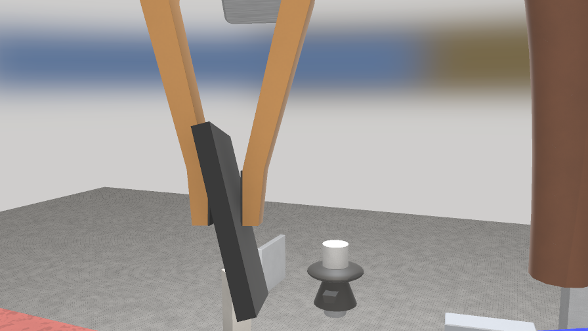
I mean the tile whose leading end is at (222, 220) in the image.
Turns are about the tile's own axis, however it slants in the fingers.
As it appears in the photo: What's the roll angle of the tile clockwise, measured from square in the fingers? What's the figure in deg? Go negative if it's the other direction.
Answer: -14
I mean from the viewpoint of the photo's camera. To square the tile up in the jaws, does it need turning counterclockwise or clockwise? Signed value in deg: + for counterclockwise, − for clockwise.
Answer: -14
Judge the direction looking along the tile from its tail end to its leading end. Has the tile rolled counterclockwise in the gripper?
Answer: No
